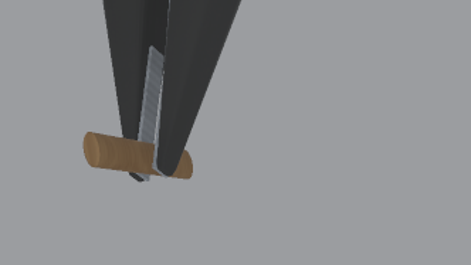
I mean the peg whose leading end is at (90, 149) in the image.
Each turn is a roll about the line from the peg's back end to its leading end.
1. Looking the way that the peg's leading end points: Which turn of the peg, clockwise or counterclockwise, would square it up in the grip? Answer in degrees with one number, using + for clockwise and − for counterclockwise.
-6
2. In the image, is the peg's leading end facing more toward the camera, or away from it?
toward
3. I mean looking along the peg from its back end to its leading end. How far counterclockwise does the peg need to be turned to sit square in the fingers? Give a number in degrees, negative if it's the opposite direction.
+6
